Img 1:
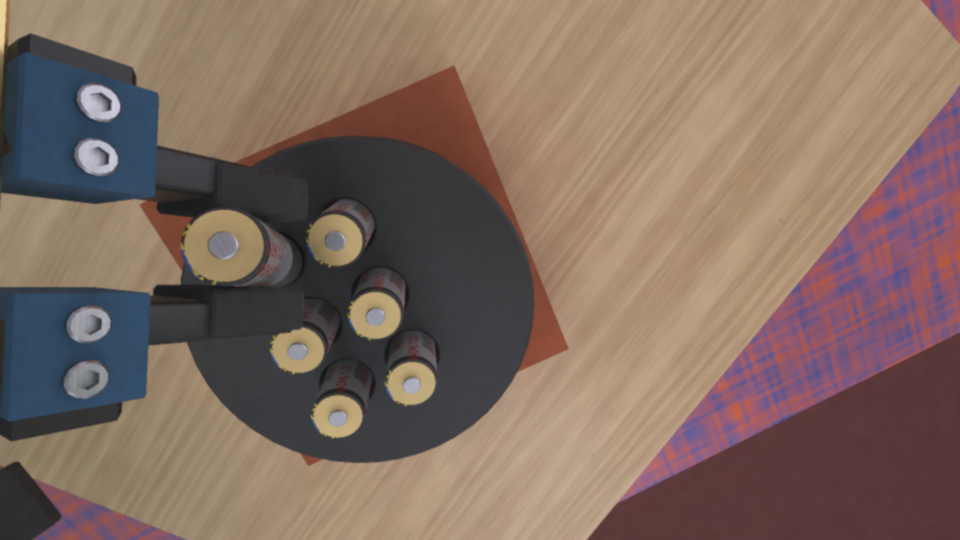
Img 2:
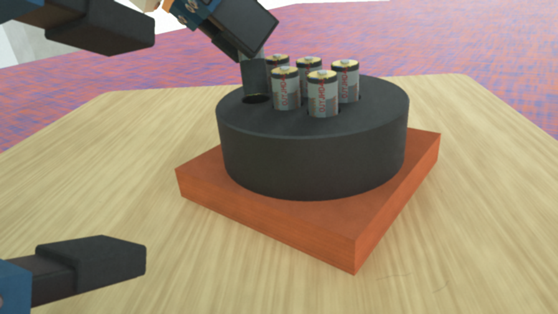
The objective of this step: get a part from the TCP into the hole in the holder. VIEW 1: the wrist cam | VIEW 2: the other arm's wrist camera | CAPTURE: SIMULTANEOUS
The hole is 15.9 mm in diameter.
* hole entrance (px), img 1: [275, 258]
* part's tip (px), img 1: [275, 262]
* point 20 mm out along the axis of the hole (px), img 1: [252, 278]
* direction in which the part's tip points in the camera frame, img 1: [-0.23, 0.04, 0.97]
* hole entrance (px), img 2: [255, 98]
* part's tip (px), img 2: [256, 94]
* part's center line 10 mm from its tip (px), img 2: [254, 76]
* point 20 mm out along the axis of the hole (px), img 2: [251, 63]
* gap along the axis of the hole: 2.4 mm
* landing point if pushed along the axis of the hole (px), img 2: [257, 98]
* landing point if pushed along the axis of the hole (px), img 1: [277, 259]

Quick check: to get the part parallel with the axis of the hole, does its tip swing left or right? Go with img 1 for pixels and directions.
right

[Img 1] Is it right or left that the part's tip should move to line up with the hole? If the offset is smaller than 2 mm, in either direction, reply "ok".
ok

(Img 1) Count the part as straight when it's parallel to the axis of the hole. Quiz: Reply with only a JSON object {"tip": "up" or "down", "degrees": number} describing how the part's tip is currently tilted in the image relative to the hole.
{"tip": "down", "degrees": 17.1}

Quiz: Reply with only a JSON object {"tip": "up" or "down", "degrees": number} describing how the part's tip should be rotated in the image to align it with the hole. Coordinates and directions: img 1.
{"tip": "up", "degrees": 17.1}

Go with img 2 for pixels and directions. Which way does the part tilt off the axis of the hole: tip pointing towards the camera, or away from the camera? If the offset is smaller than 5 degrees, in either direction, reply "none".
towards

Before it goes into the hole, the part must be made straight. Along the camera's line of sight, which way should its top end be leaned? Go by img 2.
Toward the camera
